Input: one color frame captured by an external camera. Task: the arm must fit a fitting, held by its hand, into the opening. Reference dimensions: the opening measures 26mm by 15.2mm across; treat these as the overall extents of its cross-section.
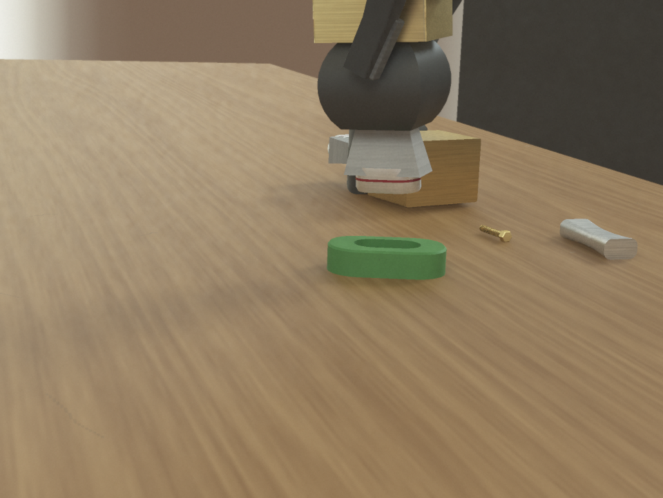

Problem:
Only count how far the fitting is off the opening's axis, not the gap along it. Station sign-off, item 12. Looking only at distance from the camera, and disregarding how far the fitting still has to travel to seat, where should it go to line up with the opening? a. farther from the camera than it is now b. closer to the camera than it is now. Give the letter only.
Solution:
b

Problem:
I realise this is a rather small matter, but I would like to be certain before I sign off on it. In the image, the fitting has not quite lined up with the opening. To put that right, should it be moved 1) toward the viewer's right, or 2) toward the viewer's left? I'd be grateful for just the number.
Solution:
1

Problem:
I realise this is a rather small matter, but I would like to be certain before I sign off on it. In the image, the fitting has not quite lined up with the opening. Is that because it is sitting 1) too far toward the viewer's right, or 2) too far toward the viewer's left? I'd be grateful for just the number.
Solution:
2

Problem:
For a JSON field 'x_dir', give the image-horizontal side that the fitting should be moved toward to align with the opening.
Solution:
right

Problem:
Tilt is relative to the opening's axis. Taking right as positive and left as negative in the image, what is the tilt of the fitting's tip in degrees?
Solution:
4°

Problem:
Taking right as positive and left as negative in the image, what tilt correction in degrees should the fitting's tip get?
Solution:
-4°
